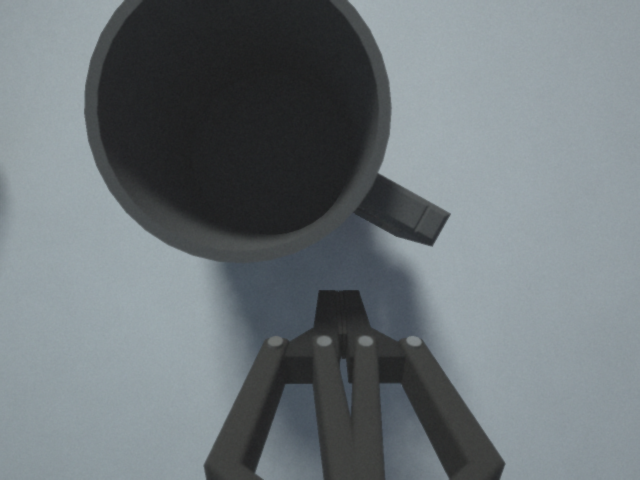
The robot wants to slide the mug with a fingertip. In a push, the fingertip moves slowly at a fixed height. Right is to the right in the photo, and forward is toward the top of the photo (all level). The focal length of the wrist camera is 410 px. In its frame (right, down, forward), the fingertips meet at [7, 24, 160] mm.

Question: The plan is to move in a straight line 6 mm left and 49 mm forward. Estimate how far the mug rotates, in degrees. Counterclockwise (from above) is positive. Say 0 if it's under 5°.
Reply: 13

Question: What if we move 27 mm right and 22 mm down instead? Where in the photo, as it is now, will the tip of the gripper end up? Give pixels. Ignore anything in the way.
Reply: [395, 291]
